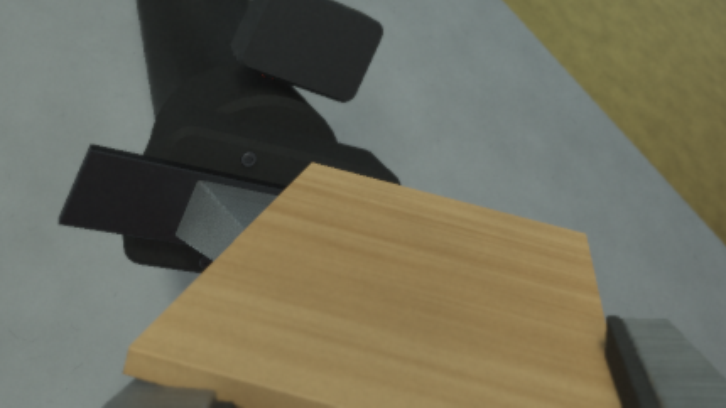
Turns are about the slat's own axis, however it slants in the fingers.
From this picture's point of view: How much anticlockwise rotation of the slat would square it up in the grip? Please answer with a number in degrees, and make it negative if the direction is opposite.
11
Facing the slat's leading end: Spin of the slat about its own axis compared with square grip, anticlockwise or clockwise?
Anticlockwise
